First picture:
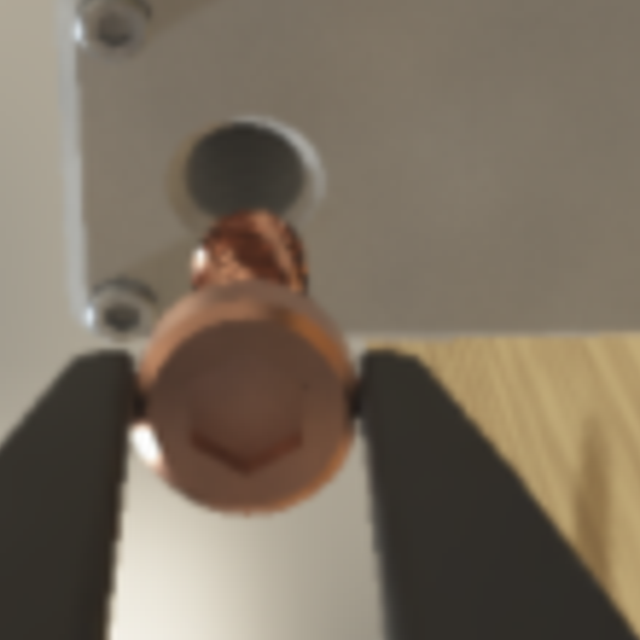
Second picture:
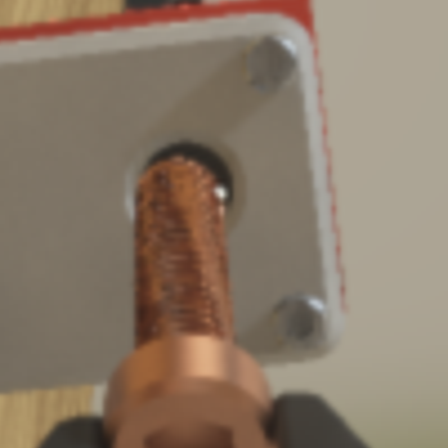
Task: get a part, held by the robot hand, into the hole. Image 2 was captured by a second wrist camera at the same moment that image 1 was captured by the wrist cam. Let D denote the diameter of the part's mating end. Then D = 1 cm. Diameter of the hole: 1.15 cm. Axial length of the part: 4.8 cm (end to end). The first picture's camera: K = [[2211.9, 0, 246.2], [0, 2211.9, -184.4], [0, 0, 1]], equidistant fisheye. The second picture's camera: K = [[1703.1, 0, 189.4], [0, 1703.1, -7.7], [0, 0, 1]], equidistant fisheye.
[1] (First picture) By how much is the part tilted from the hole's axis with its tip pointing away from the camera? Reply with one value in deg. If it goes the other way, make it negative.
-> +22

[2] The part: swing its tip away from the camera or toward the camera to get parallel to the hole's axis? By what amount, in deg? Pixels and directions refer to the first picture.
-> toward, 22°
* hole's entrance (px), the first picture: x=244, y=184
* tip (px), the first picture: x=250, y=262
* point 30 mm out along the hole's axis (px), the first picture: x=244, y=376
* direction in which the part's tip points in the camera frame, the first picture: [0.01, -0.02, 1.00]
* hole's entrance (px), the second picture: x=185, y=190
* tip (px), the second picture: x=177, y=196
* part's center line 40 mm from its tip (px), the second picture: x=187, y=400
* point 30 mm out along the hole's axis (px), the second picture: x=178, y=224
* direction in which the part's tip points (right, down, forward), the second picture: [-0.03, -0.36, 0.93]
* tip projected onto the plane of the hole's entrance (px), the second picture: x=180, y=184
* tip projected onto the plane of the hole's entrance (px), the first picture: x=250, y=191
